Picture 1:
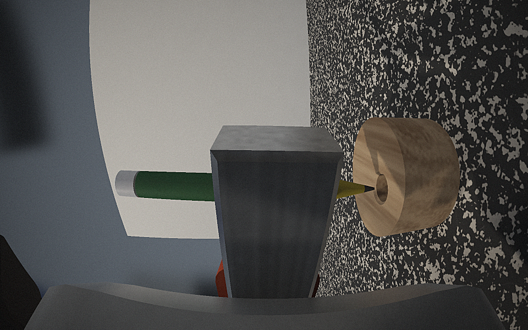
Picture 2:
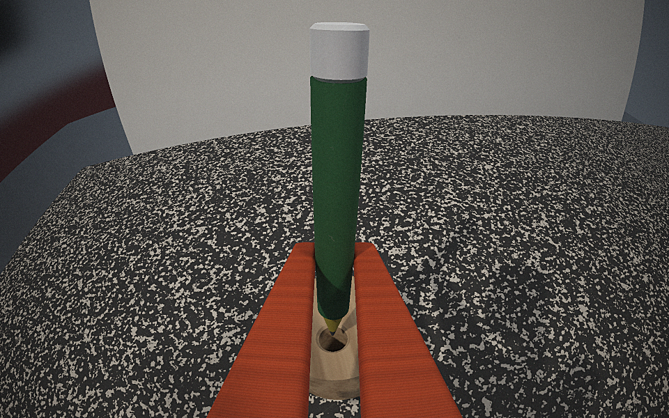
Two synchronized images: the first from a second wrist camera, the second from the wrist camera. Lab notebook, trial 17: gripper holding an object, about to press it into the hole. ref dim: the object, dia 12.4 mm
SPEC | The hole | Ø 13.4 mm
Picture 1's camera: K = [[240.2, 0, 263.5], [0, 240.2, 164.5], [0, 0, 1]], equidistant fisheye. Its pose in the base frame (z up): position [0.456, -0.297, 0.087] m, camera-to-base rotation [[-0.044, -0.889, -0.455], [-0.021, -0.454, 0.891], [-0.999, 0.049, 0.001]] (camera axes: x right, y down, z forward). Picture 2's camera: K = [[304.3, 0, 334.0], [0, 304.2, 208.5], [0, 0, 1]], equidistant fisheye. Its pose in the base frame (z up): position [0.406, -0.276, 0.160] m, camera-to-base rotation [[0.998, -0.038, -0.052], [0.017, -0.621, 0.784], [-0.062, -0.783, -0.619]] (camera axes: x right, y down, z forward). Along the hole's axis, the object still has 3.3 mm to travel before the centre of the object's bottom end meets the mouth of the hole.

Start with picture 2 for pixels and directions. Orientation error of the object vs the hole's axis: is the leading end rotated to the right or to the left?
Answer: Left
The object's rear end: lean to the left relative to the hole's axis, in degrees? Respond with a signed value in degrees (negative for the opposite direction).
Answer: -4
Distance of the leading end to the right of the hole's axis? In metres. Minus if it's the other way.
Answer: 0.0000
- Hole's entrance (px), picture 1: (380, 188)
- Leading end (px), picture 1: (374, 188)
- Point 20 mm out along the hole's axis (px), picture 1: (341, 191)
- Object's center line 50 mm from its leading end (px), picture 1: (268, 188)
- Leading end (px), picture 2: (332, 334)
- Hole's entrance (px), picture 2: (333, 337)
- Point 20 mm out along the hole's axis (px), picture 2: (329, 315)
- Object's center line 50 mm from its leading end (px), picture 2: (334, 262)
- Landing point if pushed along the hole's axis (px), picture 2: (333, 337)
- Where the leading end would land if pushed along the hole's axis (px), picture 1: (380, 188)
